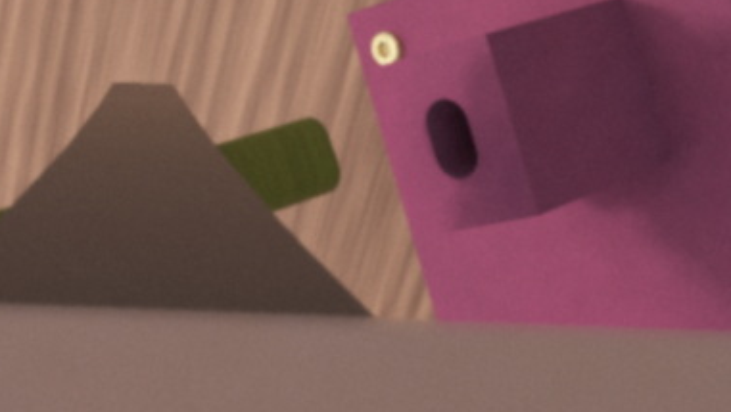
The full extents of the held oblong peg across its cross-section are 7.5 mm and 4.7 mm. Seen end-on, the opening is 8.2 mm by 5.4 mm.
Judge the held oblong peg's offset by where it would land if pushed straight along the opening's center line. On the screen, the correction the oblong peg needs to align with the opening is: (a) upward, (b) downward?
(b) downward
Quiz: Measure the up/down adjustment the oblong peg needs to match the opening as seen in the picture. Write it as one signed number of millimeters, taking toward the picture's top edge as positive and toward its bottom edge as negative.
-2.6 mm
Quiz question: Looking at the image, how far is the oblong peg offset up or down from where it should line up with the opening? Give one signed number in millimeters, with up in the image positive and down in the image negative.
+2.6 mm
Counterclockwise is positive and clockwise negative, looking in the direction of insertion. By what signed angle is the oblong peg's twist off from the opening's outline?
+3°
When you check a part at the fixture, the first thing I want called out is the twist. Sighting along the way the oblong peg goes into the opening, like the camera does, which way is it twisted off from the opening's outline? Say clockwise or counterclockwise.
counterclockwise
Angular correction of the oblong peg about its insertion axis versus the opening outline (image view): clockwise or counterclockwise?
clockwise
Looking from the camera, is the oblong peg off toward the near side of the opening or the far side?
Far side
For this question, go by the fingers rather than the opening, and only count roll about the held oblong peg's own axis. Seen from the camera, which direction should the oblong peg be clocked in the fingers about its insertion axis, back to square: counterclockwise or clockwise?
clockwise
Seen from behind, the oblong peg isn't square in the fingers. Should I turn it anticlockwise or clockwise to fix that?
clockwise
